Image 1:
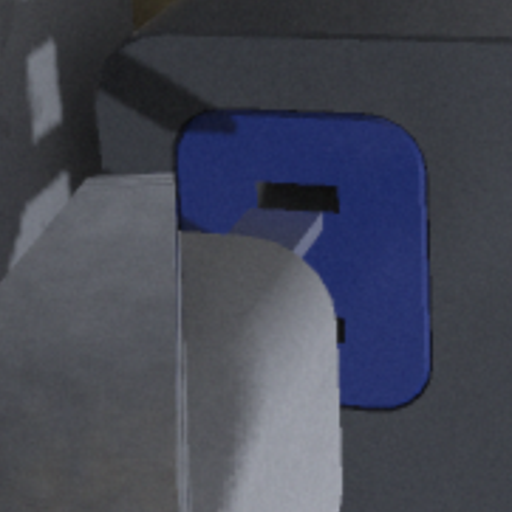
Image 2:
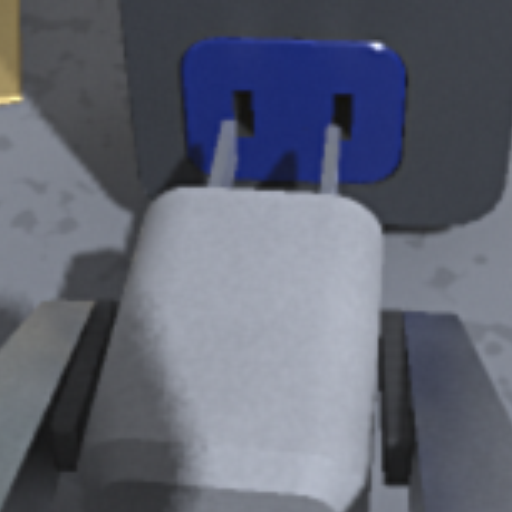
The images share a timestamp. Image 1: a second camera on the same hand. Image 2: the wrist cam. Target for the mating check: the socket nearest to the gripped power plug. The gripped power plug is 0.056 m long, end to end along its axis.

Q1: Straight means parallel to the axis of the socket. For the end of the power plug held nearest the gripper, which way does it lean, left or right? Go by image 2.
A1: left
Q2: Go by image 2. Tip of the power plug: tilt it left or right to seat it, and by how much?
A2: Left by 2°
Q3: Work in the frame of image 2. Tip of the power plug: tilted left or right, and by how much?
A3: Right by 2°
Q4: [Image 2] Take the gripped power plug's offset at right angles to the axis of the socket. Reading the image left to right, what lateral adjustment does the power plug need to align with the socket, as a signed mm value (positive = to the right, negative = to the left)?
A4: +1.0 mm
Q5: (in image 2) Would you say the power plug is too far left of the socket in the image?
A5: Yes
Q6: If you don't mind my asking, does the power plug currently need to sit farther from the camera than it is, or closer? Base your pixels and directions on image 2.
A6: farther
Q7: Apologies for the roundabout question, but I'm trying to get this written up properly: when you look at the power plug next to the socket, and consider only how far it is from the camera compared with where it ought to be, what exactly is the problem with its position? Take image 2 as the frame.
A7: It's too close to the camera
